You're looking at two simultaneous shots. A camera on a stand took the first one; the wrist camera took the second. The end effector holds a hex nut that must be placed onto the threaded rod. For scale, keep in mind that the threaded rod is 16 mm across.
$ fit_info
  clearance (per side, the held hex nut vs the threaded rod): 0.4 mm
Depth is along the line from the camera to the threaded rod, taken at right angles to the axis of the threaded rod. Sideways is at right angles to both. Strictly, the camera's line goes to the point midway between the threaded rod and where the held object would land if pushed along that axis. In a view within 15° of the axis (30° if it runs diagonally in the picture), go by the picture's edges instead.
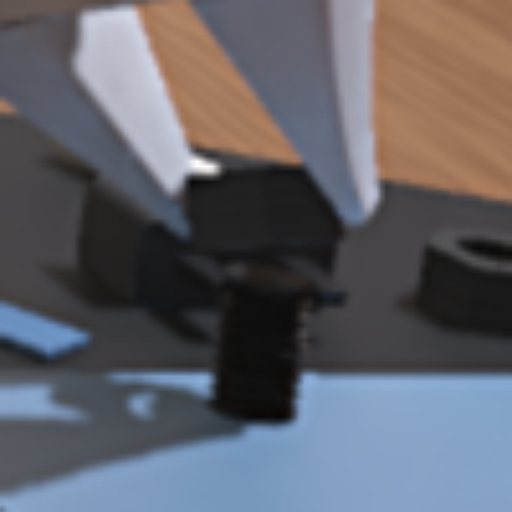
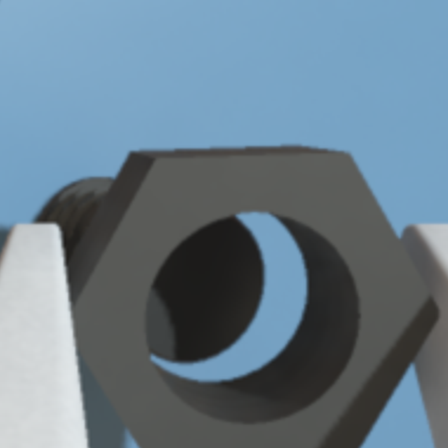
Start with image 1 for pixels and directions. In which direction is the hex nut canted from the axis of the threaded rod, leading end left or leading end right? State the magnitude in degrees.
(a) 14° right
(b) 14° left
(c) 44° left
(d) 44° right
a

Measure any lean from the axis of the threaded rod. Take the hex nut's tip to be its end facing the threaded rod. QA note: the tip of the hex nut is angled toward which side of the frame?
Right

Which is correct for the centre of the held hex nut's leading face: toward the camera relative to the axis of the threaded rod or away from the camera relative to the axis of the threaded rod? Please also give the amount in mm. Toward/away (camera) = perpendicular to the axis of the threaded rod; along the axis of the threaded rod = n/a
away, 1 mm

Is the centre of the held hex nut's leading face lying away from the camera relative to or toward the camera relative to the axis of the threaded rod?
away

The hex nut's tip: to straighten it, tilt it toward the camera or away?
Away, by 12°.

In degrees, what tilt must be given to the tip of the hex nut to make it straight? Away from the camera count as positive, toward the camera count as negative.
+12°

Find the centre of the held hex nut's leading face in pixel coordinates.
[268, 247]

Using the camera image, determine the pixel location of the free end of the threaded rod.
[267, 275]

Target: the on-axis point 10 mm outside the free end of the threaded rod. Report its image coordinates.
[274, 217]

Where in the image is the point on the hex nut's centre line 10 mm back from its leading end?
[261, 189]

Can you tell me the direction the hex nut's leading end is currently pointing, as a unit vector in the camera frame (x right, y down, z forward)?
[0.08, 0.98, -0.19]

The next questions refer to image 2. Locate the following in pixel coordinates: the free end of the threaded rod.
[196, 286]

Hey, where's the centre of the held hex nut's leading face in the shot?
[213, 290]

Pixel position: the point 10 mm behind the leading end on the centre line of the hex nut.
[240, 311]

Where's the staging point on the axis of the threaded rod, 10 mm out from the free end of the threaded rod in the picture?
[255, 311]

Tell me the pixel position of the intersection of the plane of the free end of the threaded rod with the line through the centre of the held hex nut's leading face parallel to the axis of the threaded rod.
[188, 279]

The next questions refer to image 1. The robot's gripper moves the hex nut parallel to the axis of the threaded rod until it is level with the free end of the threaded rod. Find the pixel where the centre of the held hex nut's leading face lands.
[265, 273]
